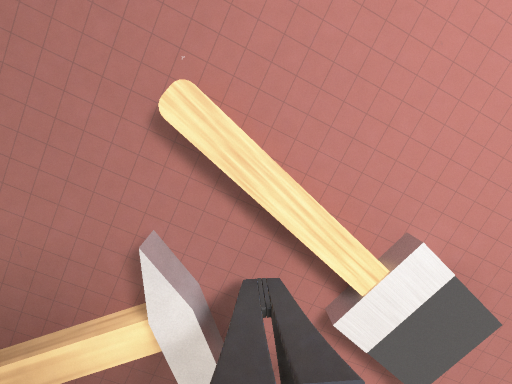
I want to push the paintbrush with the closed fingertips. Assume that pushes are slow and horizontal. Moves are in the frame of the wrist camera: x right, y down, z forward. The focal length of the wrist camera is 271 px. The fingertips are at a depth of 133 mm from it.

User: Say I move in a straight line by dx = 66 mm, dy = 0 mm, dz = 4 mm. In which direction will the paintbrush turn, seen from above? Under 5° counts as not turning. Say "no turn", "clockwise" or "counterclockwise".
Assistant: no turn
